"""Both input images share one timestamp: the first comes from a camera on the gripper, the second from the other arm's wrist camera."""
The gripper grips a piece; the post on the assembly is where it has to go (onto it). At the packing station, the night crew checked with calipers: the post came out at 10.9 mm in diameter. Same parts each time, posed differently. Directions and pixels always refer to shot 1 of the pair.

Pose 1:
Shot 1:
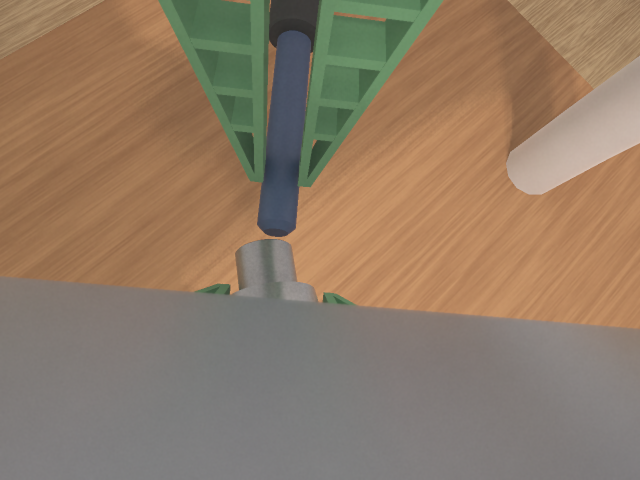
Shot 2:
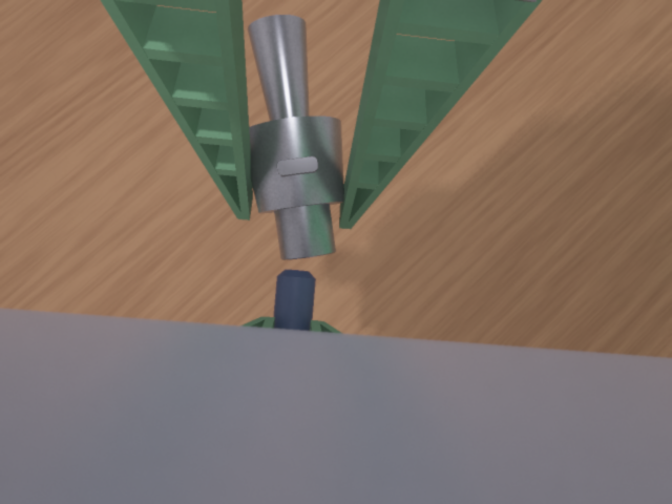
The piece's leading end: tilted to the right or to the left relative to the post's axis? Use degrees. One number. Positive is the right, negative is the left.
-13
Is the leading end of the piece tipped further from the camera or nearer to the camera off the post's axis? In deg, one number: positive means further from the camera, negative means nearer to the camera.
7
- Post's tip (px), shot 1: (275, 232)
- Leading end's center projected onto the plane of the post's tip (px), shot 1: (265, 235)
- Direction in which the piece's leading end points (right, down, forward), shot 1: [-0.17, -0.90, 0.39]
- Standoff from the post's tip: 4.5 mm

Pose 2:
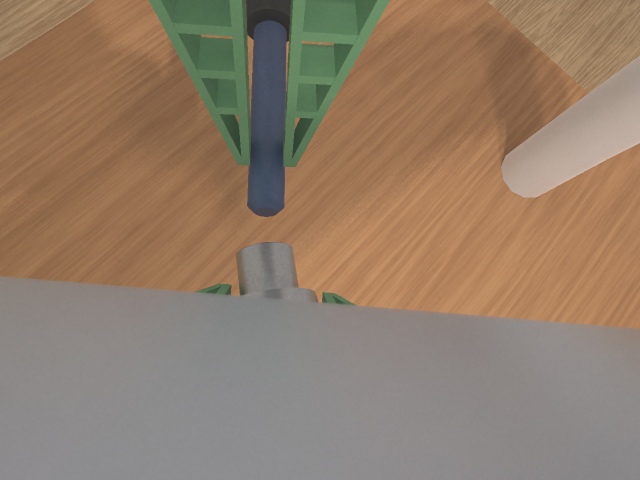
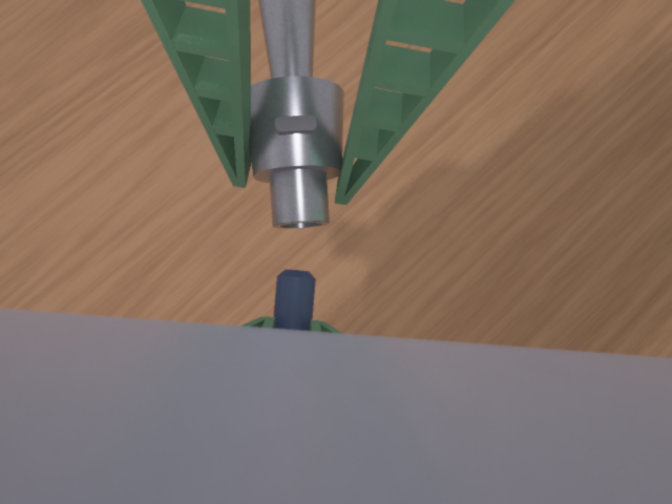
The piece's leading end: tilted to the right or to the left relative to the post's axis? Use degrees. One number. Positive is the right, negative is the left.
-8
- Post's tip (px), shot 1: (265, 212)
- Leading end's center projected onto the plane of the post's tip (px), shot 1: (265, 210)
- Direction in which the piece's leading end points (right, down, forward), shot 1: [-0.16, -0.93, 0.32]
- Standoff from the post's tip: 12.5 mm

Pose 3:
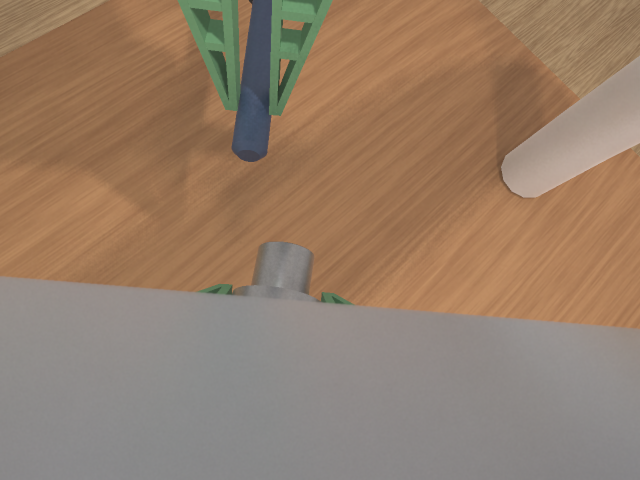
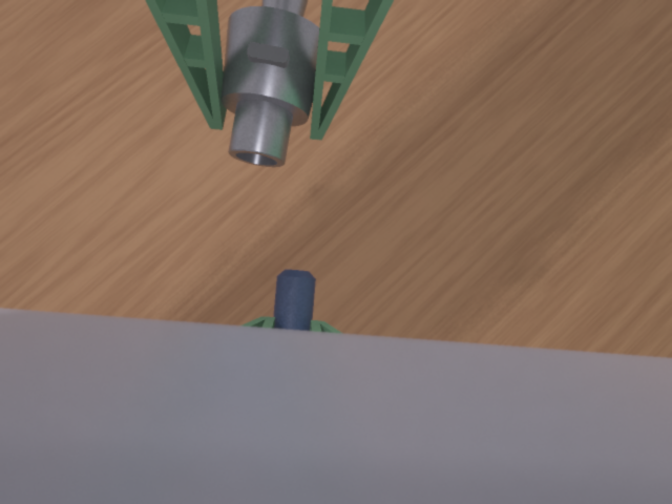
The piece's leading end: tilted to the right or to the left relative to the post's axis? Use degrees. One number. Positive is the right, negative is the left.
5
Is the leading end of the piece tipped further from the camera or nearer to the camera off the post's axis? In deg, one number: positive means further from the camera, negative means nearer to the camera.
0
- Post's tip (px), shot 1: (248, 156)
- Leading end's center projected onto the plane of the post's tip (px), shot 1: (294, 159)
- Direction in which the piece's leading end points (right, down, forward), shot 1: [0.14, -0.91, 0.38]
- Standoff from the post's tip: 30.1 mm

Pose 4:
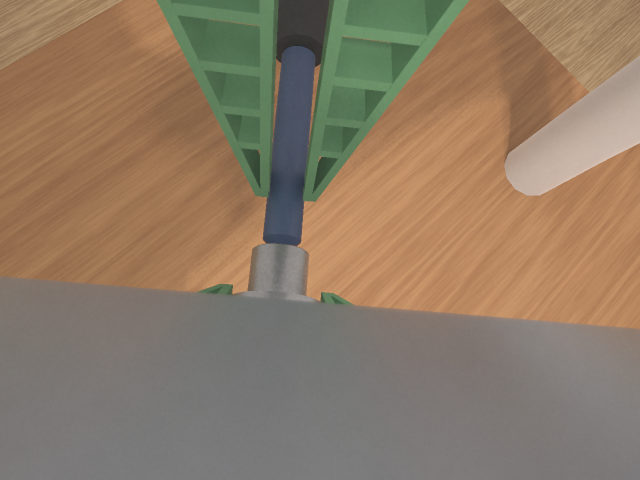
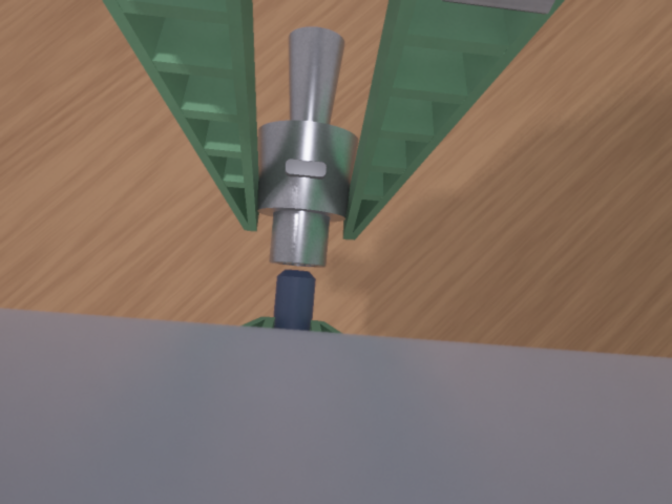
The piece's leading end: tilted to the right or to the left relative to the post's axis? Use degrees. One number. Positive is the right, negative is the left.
0
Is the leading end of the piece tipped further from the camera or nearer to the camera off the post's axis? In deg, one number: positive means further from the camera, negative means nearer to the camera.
0
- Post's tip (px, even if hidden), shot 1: (281, 247)
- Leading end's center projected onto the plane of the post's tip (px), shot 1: (281, 247)
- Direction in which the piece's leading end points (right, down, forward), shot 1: [0.06, -0.94, 0.33]
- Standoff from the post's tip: 1.5 mm
